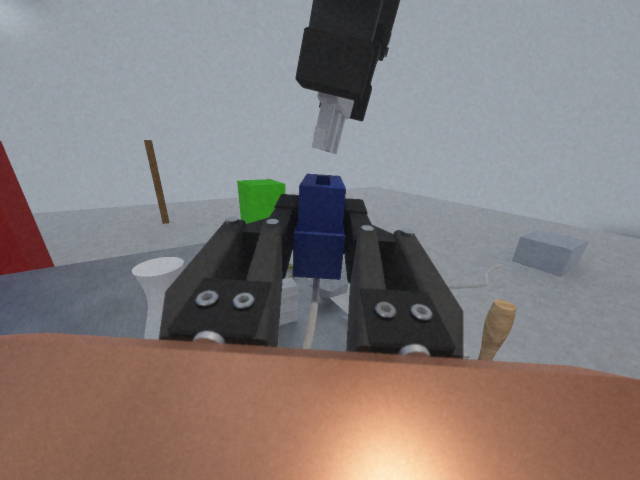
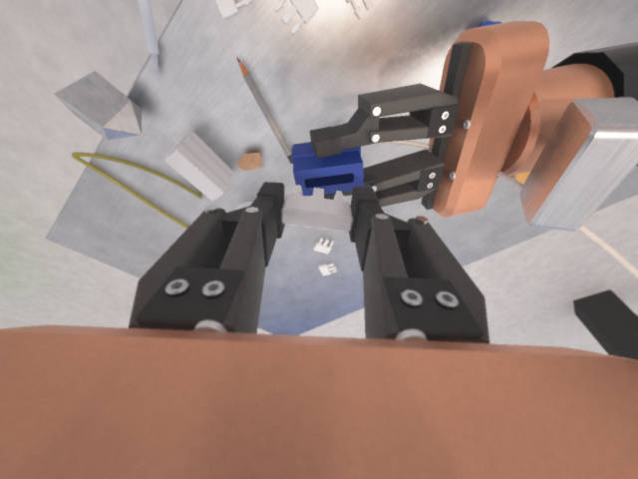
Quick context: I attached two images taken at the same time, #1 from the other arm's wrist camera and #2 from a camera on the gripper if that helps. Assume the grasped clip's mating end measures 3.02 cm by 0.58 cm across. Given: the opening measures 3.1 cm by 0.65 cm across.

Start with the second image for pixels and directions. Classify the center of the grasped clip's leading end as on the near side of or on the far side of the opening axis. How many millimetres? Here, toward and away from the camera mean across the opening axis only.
0.0 mm

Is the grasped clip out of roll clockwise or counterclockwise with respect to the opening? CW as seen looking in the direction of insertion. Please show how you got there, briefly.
Across its leading end, its midline runs from (295, 189) to (340, 195)
Matched to the opening, that would run from (295, 195) to (341, 190)
So it's rolled about 15° clockwise
=> Clockwise

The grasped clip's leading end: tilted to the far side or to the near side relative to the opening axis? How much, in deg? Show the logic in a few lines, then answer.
Leading end at (318, 192)
30 mm back along its center line: (317, 215)
If it were straight, that would be at (320, 224)
The difference has a component of 8.6 px to the near side
At about 1.6 px/mm, that's 8.6 / 1.6 = 5.4 mm
Its back end leans asin(5.4 / 30) = 10° that way, so its leading end points to the far side
=> 10 deg to the far side

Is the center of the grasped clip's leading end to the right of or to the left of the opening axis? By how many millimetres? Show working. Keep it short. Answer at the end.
Leading end at (318, 192), opening at (329, 180)
Gap along the axis ≈ 12.4 mm
Pushed straight in, it lands at (317, 182)
Its miss has a component of 11.7 px left
Scale that way ≈ 1.58 px/mm
Offset = 11.7 / 1.58 = 7.4 mm
=> 7.4 mm left

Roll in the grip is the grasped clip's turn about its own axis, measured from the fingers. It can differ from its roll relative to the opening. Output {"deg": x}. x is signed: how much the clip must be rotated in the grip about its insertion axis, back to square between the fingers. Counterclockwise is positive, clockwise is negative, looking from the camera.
{"deg": 5}

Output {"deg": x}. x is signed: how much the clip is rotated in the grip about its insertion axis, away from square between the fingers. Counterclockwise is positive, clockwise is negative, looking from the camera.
{"deg": -5}

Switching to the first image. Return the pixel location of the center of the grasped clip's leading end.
(325, 151)

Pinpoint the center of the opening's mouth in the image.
(323, 179)

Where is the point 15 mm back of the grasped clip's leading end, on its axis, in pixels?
(333, 116)

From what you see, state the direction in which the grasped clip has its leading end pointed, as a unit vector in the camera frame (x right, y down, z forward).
[-0.24, 0.91, 0.35]

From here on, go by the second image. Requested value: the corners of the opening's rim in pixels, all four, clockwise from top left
(304, 179), (353, 172), (353, 182), (305, 188)

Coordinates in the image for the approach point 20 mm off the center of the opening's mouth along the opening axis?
(331, 198)

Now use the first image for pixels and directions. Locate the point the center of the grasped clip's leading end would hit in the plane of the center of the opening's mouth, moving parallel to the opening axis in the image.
(323, 177)

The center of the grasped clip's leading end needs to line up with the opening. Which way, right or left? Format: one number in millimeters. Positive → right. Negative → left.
-0.1
